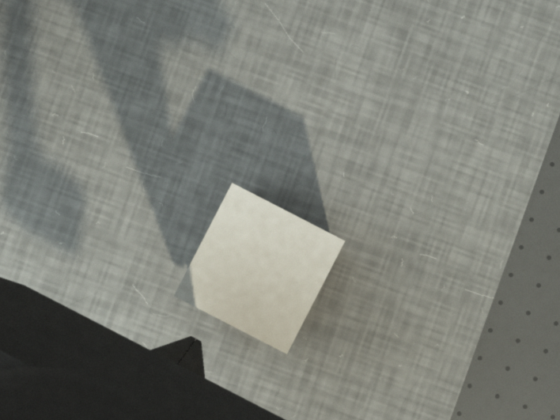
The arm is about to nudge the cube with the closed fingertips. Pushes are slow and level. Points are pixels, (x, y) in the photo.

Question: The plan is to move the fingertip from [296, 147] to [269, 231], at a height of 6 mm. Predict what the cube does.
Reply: It slides along with almost no turn.
